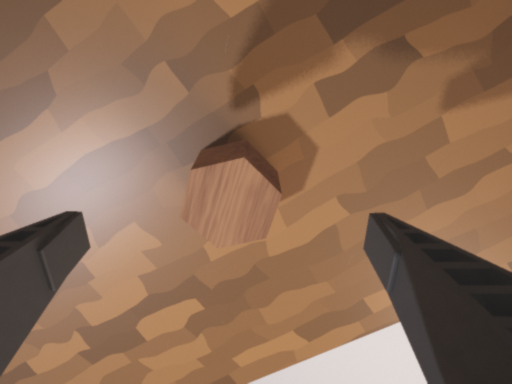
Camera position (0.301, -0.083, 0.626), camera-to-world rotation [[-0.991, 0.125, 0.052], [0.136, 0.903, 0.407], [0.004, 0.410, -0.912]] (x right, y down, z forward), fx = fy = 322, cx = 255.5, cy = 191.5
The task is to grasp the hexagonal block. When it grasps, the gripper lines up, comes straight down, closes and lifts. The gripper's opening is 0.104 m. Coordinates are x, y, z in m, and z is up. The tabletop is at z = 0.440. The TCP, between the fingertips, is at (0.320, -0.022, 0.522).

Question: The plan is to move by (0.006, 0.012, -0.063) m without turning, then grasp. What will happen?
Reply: It's held firmly, and lifts cleanly.

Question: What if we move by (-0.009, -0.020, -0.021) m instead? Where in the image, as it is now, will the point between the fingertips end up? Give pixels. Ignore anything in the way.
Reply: (244, 158)

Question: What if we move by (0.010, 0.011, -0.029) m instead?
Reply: (215, 221)
